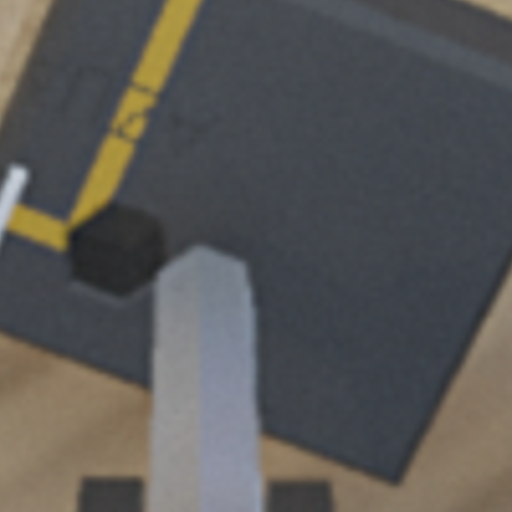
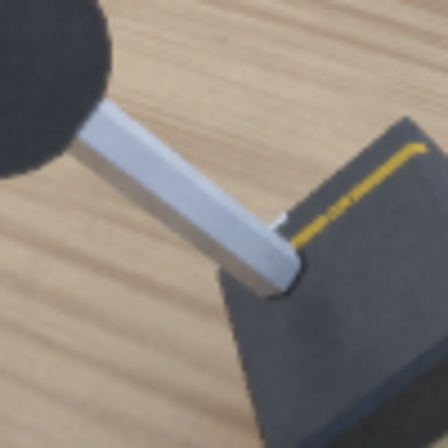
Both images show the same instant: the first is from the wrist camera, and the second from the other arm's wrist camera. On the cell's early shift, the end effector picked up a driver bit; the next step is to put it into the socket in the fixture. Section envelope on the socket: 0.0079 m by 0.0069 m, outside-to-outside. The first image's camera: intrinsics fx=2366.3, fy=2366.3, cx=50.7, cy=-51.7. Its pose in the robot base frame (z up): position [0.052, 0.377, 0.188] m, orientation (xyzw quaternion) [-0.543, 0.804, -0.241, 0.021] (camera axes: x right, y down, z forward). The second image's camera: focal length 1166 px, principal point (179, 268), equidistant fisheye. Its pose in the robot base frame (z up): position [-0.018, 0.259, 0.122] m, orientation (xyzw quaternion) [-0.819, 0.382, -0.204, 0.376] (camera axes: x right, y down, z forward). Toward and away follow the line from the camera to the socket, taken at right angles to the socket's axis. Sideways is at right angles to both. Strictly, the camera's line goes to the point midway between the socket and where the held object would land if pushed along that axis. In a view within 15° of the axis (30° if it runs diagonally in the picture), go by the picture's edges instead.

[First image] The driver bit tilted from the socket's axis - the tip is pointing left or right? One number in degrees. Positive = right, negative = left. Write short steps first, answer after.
Tip at (205, 289)
20 mm back along its center line: (205, 435)
If it were straight, that would be at (206, 435)
The difference has a component of 0.2 px left
At about 16.13 px/mm, that's 0.2 / 16.13 = 0.0 mm
Its rear end leans asin(0.0 / 20) = 0° that way
Answer: 0
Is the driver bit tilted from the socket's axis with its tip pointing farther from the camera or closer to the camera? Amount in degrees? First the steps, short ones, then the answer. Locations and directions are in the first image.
If it were straight, the driver bit would be seen about 27° from end-on
It's seen about 27° from end-on
Its rear end leans 27 - 27 = 0°
Answer: 0°
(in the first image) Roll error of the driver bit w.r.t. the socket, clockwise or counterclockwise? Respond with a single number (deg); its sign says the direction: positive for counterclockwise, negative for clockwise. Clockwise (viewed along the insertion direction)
0
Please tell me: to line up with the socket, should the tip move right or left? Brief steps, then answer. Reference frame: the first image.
Tip at (205, 289), socket at (116, 253)
Gap along the axis ≈ 4.9 mm
Pushed straight in, it lands at (204, 257)
Its miss has a component of 89.0 px right
Scale that way ≈ 13.88 px/mm
Offset = 89.0 / 13.88 = 6.4 mm
Answer: left
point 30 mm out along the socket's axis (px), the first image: (99, 473)
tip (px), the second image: (280, 274)
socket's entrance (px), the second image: (281, 273)
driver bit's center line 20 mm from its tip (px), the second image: (165, 186)
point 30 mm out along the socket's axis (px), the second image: (113, 144)
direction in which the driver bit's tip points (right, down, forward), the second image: [0.68, 0.49, 0.54]
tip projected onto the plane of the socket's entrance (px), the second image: (305, 293)
